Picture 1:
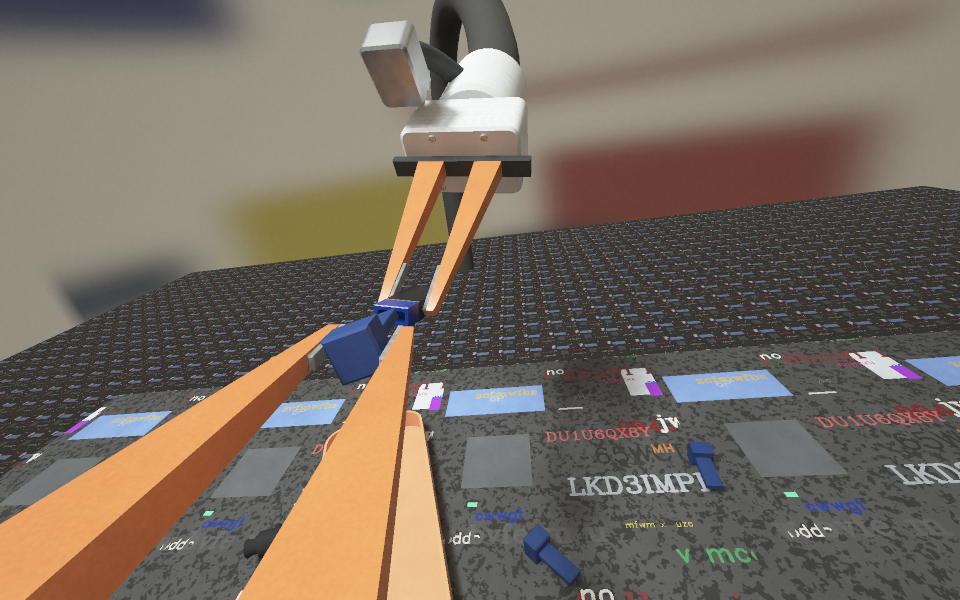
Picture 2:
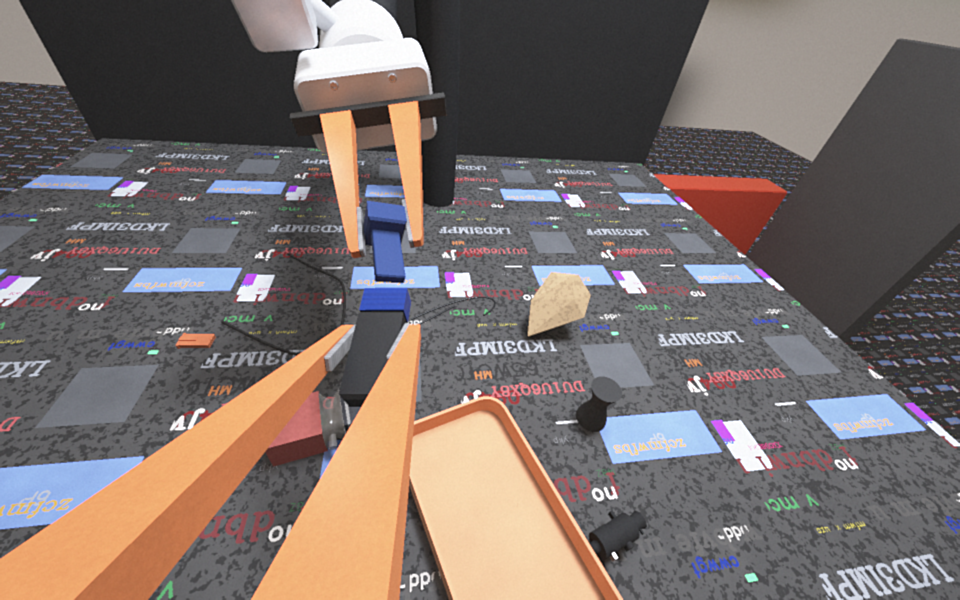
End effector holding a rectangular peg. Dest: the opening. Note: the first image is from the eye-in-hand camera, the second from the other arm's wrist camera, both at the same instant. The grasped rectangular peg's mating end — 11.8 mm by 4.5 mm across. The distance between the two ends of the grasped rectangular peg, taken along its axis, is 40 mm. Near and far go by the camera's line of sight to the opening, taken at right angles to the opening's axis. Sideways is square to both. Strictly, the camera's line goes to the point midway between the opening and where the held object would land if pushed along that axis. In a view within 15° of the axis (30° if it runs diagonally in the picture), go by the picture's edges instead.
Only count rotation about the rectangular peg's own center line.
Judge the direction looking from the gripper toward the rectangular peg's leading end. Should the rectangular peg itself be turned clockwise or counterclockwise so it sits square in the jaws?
clockwise
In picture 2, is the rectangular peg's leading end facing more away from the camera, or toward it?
toward
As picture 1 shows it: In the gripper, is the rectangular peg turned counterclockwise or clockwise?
counterclockwise
